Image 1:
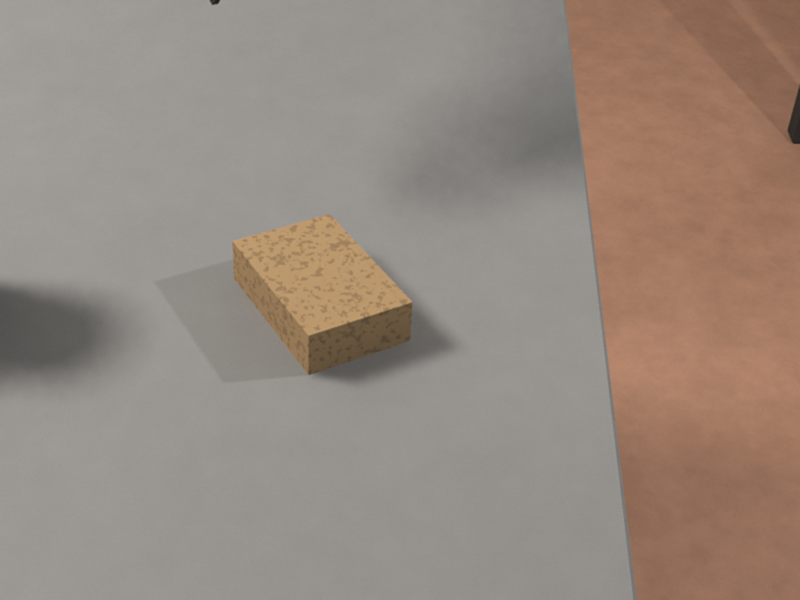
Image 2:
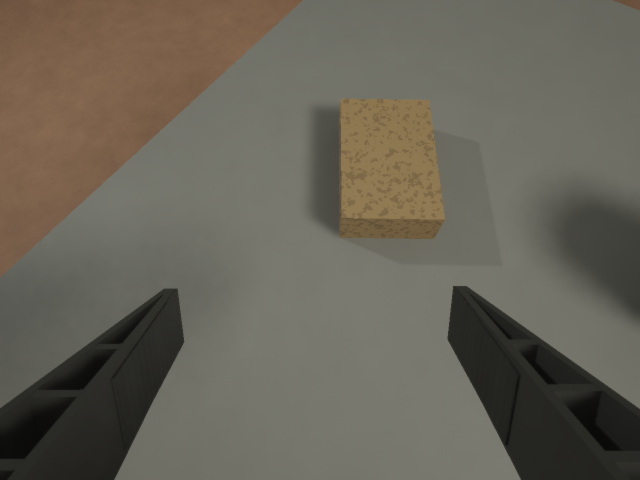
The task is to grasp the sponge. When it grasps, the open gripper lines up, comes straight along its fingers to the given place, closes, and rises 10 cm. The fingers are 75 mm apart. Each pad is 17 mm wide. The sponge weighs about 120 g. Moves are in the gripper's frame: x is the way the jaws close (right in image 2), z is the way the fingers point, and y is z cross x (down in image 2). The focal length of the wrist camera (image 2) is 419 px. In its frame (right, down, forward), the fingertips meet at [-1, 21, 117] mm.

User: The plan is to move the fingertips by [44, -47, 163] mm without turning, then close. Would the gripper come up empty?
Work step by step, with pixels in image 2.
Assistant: Open fingertips: [325, 113] and [448, 113]
Their height above the table: 46 mm
Way in: clear.
Between the pads: nothing. They close 20 mm short of it.
Answer: Yes
